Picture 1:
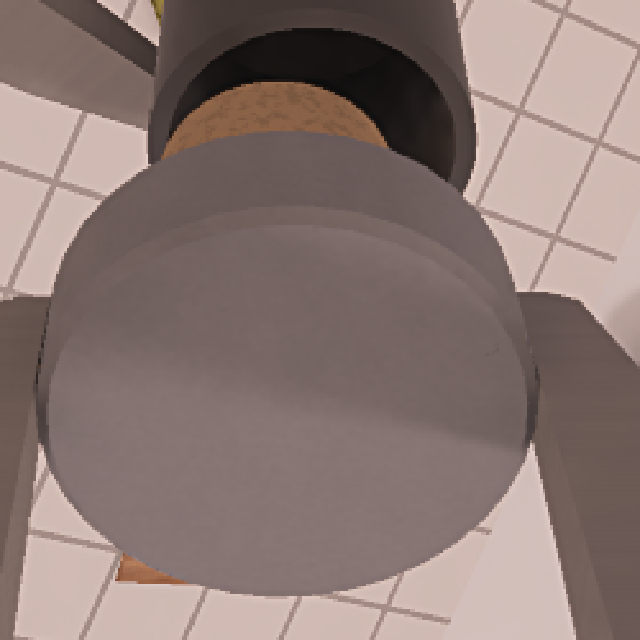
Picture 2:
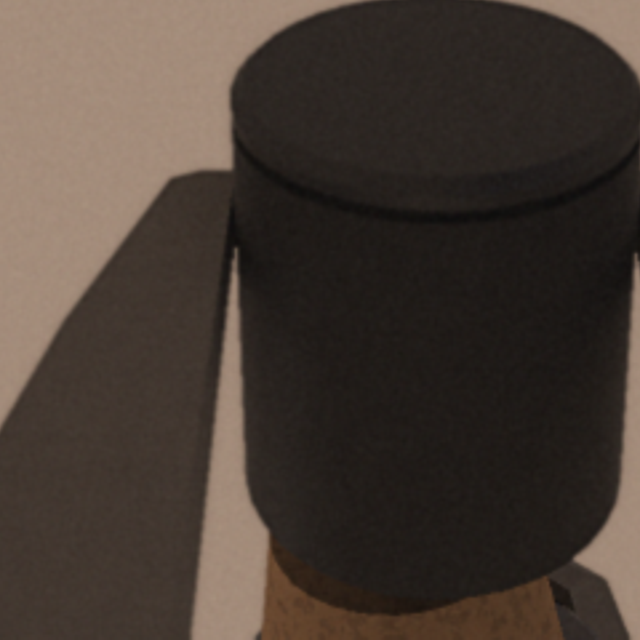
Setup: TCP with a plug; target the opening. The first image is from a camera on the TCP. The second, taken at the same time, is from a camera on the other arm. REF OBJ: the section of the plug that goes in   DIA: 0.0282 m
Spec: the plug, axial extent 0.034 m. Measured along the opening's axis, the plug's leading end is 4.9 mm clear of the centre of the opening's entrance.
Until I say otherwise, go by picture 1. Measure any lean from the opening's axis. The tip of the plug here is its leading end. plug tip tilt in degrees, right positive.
-2
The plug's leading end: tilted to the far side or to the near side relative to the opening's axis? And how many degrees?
5° to the far side
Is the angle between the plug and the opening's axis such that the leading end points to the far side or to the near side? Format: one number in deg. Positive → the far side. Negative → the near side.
5
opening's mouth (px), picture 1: [311, 149]
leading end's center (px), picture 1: [276, 183]
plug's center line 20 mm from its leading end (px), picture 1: [282, 311]
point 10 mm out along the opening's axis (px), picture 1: [313, 212]
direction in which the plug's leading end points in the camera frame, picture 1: [-0.01, -0.46, 0.89]
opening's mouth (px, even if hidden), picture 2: [432, 458]
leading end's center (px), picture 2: [399, 519]
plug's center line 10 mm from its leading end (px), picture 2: [407, 610]
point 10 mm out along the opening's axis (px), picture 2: [431, 548]
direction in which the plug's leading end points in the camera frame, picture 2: [-0.08, -0.94, -0.34]
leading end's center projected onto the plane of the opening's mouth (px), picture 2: [399, 474]
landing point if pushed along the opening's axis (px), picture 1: [276, 153]
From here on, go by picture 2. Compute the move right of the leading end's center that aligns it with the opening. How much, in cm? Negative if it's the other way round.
0.28
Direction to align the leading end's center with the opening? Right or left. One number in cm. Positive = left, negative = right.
-0.28
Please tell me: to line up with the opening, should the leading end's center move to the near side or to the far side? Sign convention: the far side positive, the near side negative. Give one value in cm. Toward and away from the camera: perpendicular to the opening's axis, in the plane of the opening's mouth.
0.21
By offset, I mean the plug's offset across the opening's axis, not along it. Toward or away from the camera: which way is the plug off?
Toward the camera
